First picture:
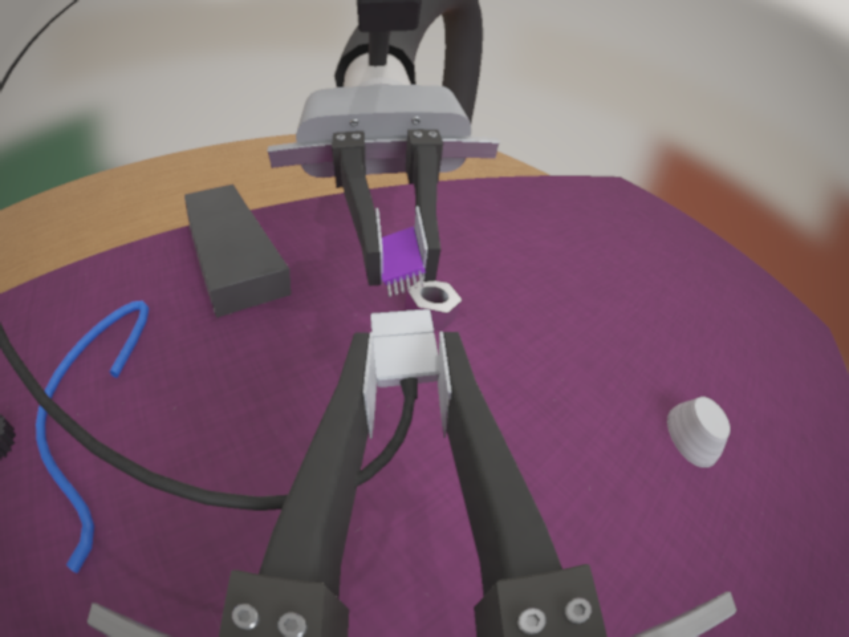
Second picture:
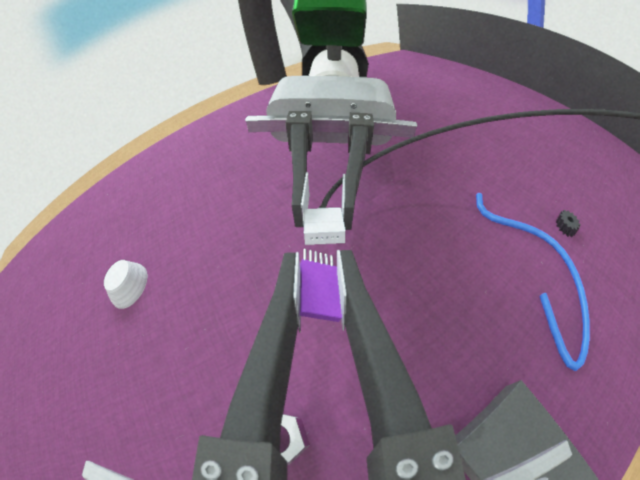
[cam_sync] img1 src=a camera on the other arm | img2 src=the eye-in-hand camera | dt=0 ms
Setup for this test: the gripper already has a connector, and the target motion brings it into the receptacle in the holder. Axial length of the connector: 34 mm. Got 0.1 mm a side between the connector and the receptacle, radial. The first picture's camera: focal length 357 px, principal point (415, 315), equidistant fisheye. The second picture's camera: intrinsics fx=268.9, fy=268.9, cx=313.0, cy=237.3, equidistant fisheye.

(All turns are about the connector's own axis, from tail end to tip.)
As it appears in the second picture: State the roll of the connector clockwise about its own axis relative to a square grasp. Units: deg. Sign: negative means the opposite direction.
22
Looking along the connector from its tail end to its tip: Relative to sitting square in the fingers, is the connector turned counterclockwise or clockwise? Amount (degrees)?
22 degrees clockwise
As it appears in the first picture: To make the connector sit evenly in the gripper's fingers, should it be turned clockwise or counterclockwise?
clockwise
